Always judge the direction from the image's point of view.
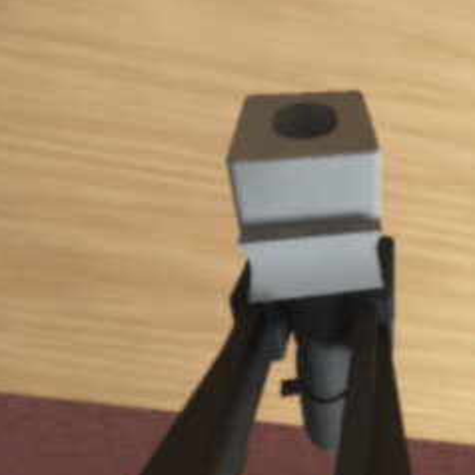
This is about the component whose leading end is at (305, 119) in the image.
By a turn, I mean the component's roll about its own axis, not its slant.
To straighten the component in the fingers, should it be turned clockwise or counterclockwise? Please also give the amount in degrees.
Clockwise, 11°
